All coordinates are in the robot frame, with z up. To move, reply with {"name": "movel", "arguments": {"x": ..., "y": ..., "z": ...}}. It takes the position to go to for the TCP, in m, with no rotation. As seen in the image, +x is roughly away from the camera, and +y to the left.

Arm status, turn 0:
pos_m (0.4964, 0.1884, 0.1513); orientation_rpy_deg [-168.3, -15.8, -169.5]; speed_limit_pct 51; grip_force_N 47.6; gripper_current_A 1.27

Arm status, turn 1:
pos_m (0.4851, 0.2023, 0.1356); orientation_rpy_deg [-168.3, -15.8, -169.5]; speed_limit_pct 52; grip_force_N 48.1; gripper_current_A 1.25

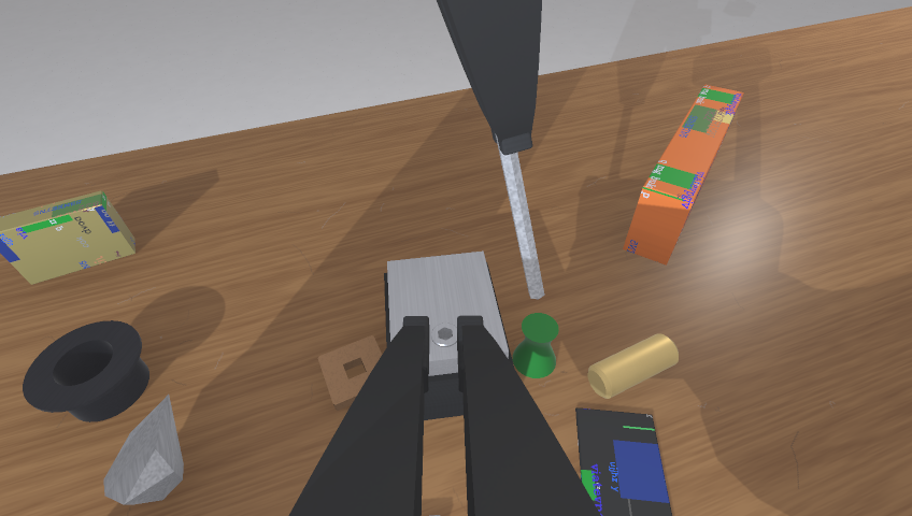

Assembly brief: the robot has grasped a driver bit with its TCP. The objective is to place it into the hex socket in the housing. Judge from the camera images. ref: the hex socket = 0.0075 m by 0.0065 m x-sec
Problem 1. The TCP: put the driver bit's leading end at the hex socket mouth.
{"name": "movel", "arguments": {"x": 0.4798, "y": 0.2413, "z": 0.1121}}
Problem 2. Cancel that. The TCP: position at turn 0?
(0.4964, 0.1884, 0.1513)
